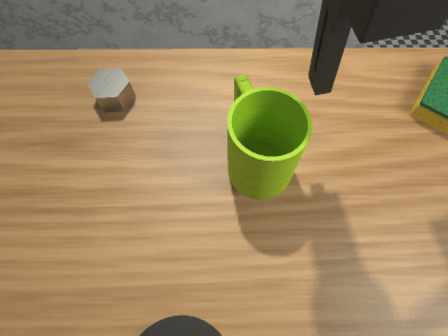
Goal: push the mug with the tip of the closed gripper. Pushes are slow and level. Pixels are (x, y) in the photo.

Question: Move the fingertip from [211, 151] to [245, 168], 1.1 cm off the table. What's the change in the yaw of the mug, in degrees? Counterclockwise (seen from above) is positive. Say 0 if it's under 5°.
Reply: 29
